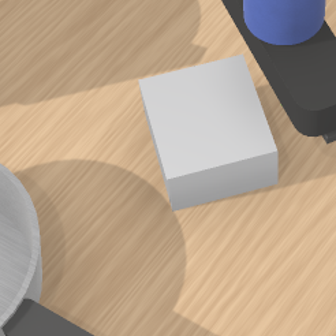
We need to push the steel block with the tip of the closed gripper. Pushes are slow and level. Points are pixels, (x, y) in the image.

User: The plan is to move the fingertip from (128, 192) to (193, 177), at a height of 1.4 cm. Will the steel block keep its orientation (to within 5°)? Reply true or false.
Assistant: false
